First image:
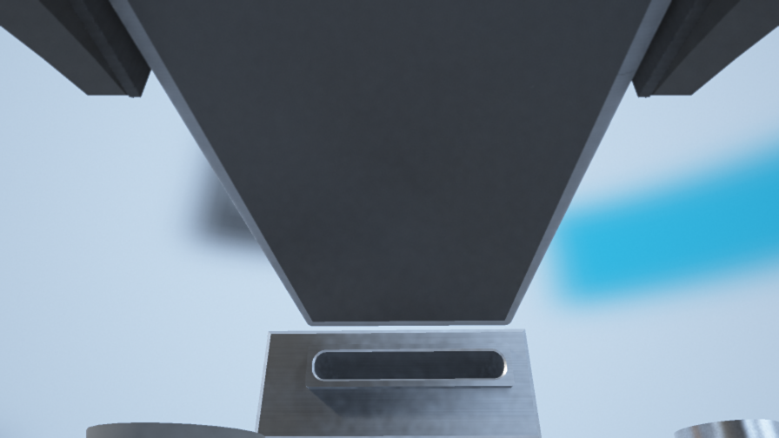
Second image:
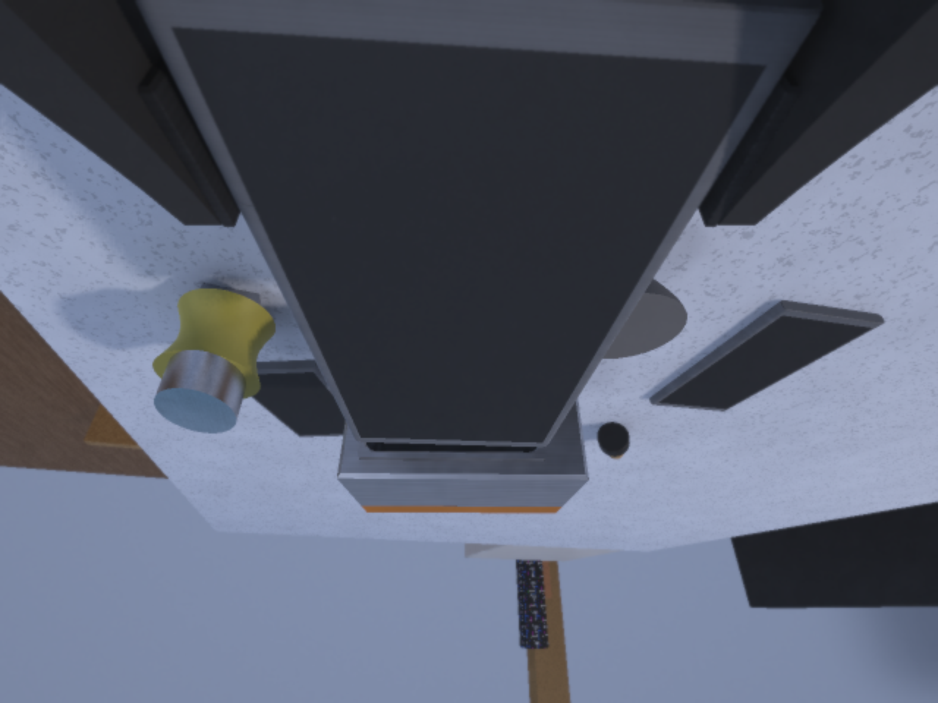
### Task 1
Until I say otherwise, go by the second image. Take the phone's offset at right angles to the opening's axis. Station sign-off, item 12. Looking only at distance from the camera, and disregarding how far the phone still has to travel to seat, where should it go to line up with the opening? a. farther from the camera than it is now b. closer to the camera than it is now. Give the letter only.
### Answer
a
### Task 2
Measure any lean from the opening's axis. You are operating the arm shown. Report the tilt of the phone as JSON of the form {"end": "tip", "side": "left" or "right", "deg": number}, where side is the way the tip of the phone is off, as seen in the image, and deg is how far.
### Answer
{"end": "tip", "side": "left", "deg": 1.6}
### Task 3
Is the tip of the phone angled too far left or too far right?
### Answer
Too far left
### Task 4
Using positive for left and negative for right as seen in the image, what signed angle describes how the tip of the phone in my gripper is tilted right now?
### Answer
1.6°
